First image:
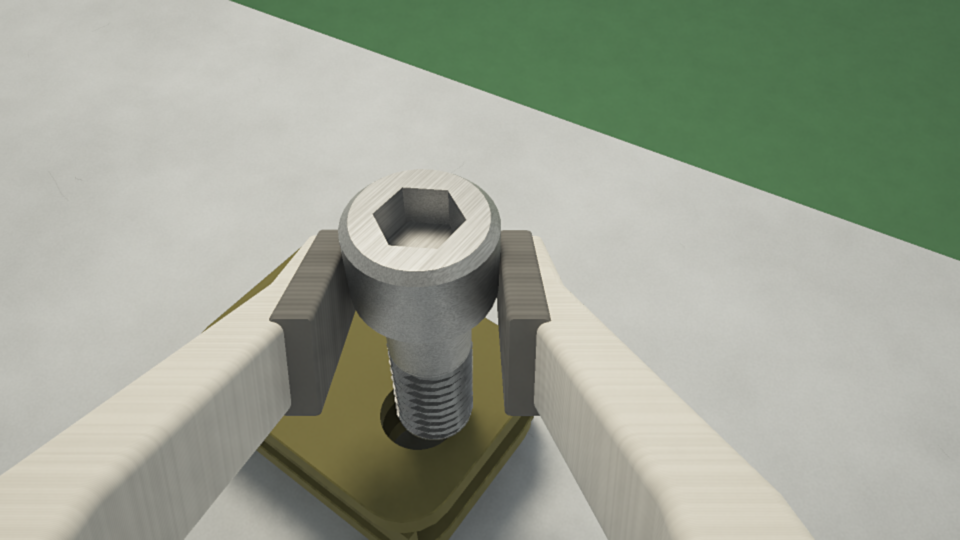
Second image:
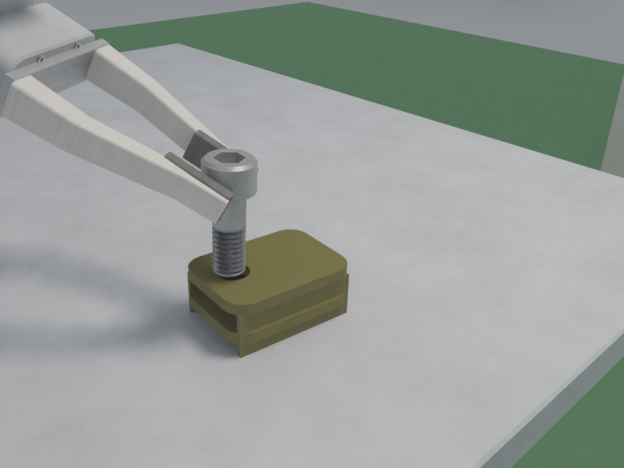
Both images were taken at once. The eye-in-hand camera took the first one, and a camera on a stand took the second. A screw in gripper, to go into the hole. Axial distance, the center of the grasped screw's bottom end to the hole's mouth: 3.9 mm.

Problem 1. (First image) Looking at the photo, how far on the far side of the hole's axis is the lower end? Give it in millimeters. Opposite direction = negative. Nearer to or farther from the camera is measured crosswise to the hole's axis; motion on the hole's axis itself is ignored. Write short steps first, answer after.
The first image: lower end at (435, 407), hole at (419, 413)
The second image: lower end at (228, 269), hole at (232, 271)
Let g be the gap along the axis, d the offset away from the first image's camera, and s the offset to the right in the first image
s ≈ 4.3 mm
In the first image it looks 0.9 mm out along the axis: 0.47 g + 0.88 d - 0.02 s = 0.9
In the second image it looks 1.4 mm out along the axis: 0.86 g - 0.13 d - 0.49 s = 1.4
Solving: g = 3.9 mm, d = -1.0 mm
So: -1.0
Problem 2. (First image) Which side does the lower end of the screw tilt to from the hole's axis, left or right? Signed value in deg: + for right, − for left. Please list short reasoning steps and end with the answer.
Lower end at (435, 407)
50 mm back along its center line: (425, 286)
If it were straight, that would be at (426, 292)
The difference has a component of 0.8 px left
At about 4.79 px/mm, that's 0.8 / 4.79 = 0.2 mm
Its upper end leans asin(0.2 / 50) = 0° that way
So: 0
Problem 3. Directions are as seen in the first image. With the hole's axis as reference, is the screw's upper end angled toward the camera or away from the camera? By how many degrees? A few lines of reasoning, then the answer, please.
If it were straight, the screw would be seen about 28° from end-on
It's seen about 30° from end-on
Its upper end leans 30 - 28 = 2° away from the camera, so its lower end points toward the camera
So: 2 degrees away
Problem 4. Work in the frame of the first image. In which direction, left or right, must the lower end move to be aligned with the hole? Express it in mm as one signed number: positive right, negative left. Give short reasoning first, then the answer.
Lower end at (435, 407), hole at (419, 413)
Gap along the axis ≈ 3.9 mm
Pushed straight in, it lands at (435, 414)
Its miss has a component of 16.1 px right
Scale that way ≈ 3.78 px/mm
Offset = 16.1 / 3.78 = 4.3 mm
So: -4.3
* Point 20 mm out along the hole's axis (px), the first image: (415, 374)
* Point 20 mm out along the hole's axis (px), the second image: (231, 242)
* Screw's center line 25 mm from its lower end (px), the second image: (229, 231)
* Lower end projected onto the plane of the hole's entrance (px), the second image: (229, 274)
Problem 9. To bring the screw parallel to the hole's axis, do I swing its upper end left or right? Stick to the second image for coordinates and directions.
Left
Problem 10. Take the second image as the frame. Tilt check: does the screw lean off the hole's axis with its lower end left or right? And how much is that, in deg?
2 degrees left
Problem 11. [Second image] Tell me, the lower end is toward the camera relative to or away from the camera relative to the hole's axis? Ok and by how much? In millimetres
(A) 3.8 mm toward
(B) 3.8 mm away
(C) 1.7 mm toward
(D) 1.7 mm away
A
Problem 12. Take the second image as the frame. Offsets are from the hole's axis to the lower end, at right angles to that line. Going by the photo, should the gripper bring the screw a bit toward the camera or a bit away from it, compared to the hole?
A bit away from the camera, 3.8 mm.
